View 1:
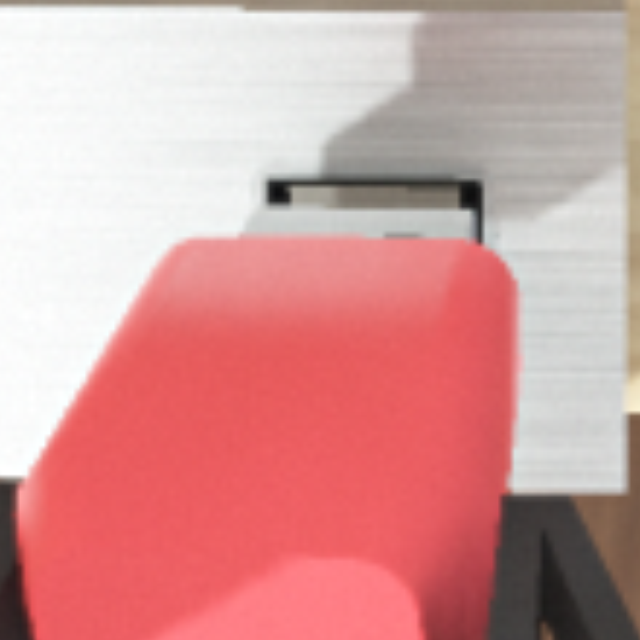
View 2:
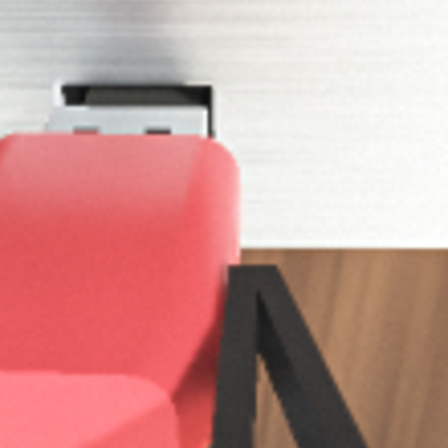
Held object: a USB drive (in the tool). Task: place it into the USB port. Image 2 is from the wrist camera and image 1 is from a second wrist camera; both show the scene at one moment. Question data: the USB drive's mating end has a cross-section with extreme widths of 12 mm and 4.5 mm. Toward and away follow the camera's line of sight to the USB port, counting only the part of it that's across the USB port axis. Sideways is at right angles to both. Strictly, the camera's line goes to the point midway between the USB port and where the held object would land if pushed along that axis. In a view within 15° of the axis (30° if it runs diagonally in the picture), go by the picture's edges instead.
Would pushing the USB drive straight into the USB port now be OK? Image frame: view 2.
Yes. It's lined up and straight, so slide it straight in.
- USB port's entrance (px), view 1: (373, 218)
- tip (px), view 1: (364, 247)
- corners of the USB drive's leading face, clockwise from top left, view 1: (252, 205), (475, 208), (476, 287), (256, 284)
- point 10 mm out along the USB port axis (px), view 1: (351, 281)
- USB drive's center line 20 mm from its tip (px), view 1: (312, 394)
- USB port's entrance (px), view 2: (138, 111)
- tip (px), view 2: (131, 133)
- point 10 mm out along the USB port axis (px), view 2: (123, 158)
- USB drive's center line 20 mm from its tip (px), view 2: (97, 245)
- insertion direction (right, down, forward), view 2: [-0.06, -0.21, 0.98]
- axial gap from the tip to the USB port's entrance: 4.8 mm
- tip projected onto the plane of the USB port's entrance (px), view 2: (137, 112)
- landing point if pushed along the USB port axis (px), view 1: (374, 218)
